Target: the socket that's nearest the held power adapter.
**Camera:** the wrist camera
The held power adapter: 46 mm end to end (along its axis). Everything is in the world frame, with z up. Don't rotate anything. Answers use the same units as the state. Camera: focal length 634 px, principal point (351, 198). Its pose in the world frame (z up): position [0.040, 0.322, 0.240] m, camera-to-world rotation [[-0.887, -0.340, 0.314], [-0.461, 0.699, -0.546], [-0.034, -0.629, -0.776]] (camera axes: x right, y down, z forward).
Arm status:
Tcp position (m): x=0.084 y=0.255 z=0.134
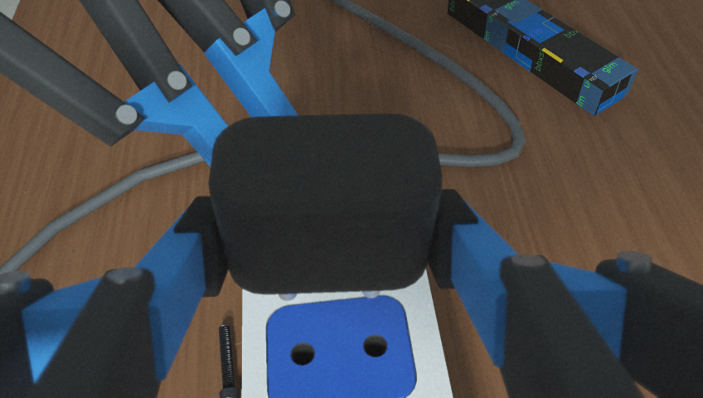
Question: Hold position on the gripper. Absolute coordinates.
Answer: x=0.084 y=0.255 z=0.134
